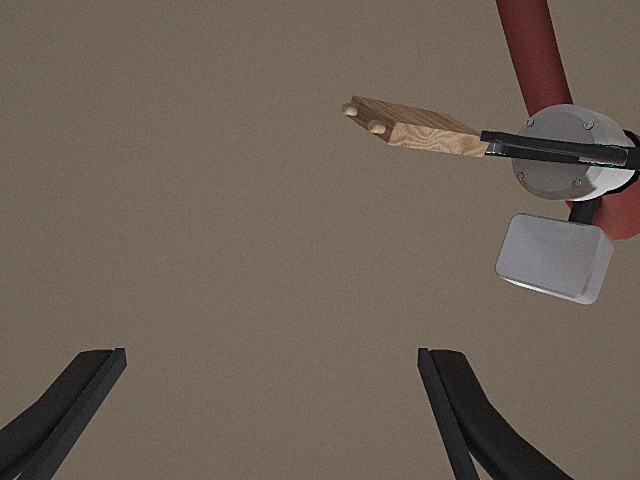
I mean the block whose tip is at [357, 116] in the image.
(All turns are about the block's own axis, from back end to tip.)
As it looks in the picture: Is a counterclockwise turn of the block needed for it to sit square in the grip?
Yes
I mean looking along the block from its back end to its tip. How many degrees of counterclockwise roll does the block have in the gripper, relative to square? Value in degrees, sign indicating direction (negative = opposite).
20
